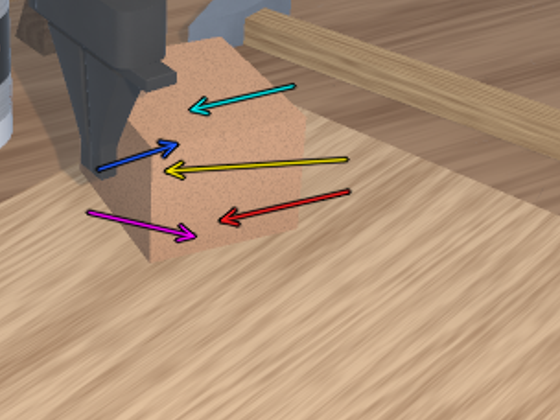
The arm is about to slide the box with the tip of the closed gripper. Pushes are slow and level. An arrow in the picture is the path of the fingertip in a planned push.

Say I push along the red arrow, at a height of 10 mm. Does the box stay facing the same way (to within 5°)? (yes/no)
no
